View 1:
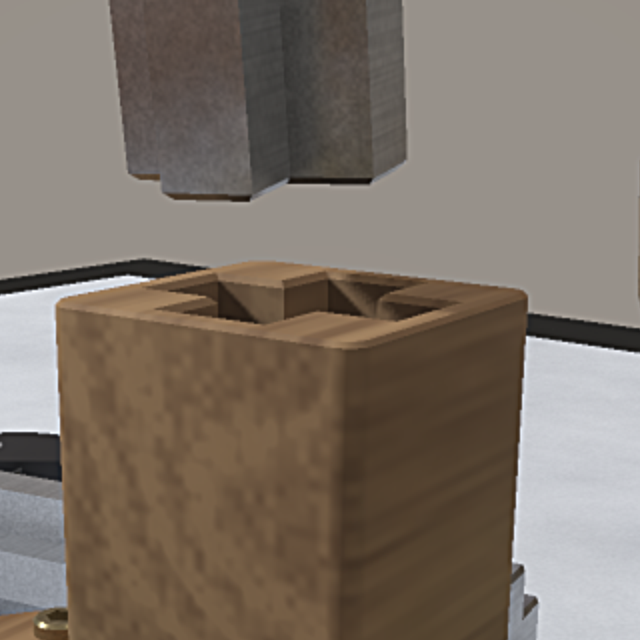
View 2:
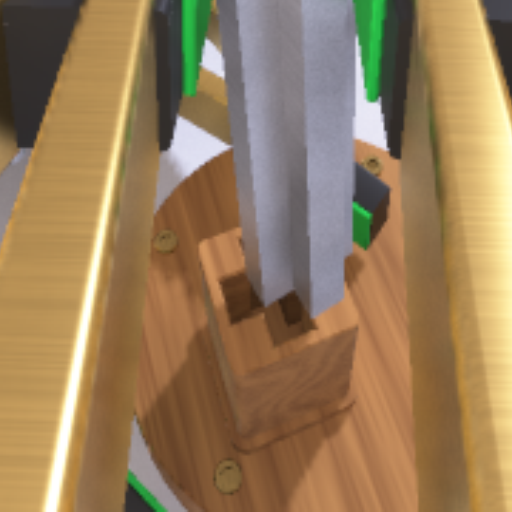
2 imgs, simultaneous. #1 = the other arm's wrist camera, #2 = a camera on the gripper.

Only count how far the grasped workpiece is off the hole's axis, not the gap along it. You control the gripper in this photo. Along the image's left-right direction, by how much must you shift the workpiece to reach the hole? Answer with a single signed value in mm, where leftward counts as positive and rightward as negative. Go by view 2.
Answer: +5 mm
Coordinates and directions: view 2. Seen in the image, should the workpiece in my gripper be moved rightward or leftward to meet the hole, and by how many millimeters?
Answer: Leftward, 5 mm
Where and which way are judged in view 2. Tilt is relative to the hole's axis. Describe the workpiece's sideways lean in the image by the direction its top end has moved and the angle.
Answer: Left, 2°
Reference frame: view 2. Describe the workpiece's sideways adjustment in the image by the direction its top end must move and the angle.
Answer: Right, 2°
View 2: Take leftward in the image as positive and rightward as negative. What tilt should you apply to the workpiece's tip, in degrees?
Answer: 2°
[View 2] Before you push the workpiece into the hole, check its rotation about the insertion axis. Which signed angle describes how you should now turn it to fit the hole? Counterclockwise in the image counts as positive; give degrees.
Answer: -10°
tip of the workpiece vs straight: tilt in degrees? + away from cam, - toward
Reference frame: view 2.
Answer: -7°
